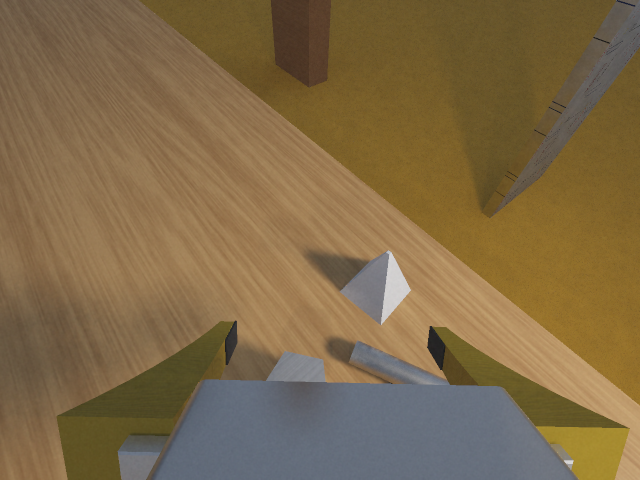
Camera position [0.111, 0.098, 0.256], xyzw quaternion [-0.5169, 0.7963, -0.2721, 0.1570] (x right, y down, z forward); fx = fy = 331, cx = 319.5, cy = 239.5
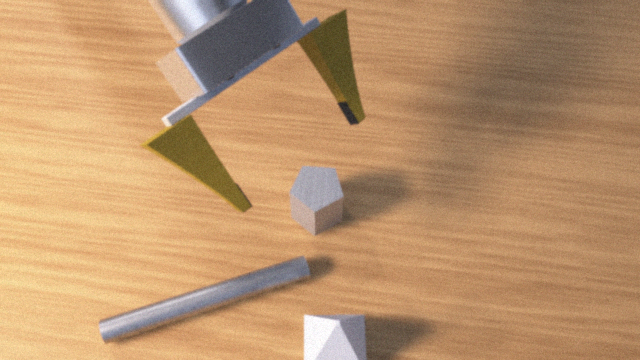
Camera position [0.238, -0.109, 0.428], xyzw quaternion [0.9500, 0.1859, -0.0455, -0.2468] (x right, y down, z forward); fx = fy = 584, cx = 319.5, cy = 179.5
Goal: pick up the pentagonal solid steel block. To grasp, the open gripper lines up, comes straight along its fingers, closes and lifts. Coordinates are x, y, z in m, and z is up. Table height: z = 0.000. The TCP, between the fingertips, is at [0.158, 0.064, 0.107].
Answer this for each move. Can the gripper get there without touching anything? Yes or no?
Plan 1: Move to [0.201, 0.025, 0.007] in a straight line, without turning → No
